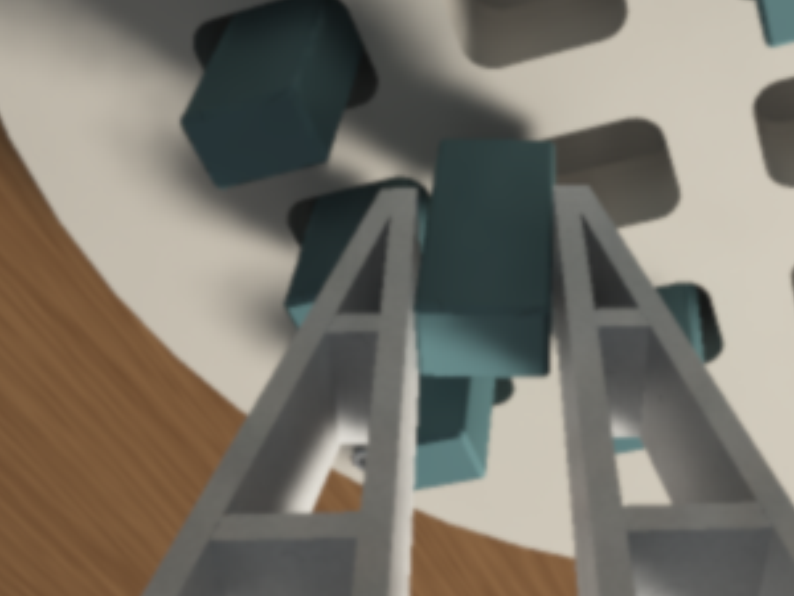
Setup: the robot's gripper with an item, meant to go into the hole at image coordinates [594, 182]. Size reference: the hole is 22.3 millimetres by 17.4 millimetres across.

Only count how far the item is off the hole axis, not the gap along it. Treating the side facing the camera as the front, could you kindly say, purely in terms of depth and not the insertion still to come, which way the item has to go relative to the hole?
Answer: Toward the back

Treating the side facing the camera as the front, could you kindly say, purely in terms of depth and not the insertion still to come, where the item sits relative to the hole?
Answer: In front of it

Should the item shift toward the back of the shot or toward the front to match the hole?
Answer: Toward the back

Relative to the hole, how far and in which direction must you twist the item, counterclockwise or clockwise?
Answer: Twist it 18° counterclockwise.

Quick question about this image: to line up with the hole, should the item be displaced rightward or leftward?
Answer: It should be displaced rightward.

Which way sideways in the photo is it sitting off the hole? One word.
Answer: left
